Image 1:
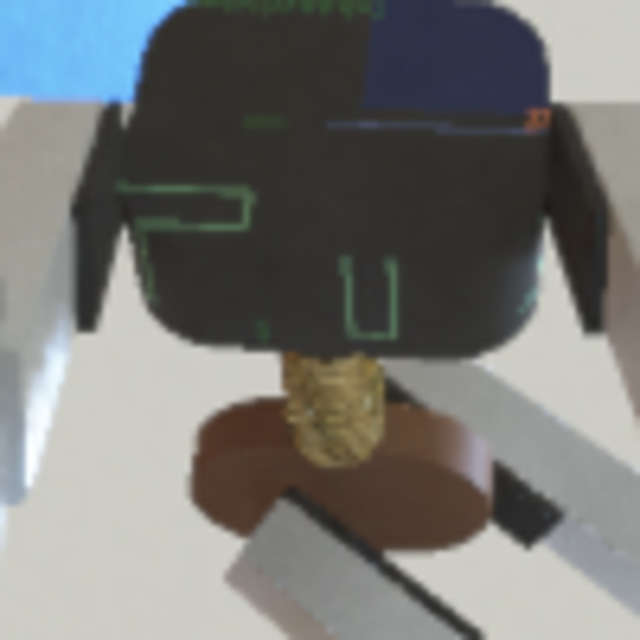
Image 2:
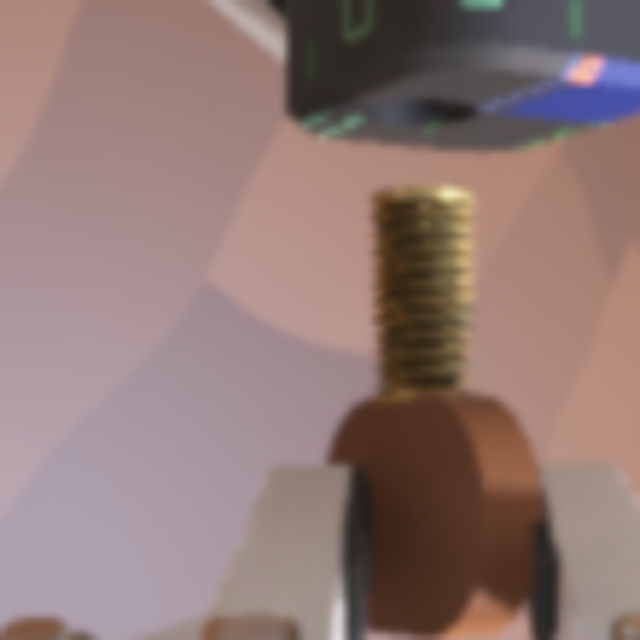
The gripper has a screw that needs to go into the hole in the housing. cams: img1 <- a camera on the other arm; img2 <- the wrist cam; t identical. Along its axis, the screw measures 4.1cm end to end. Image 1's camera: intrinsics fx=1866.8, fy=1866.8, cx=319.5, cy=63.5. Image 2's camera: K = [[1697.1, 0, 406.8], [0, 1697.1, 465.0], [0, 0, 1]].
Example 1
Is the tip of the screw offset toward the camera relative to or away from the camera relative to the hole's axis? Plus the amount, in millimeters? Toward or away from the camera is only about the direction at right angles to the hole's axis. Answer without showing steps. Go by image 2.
0 mm

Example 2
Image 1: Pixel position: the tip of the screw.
(327, 321)

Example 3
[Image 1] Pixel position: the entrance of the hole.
(323, 274)

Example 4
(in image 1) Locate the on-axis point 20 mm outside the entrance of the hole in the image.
(333, 391)

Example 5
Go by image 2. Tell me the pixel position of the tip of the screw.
(421, 195)

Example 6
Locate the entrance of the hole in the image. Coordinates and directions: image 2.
(421, 112)

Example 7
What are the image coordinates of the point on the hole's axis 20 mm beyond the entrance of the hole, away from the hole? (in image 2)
(422, 327)

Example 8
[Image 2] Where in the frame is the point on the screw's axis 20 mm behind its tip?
(423, 409)

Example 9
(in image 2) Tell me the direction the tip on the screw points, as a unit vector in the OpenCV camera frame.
[-0.01, -1.00, 0.01]

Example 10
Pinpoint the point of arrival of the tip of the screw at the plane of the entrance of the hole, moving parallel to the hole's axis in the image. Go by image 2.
(421, 112)

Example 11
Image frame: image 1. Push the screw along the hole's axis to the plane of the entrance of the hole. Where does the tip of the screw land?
(323, 274)
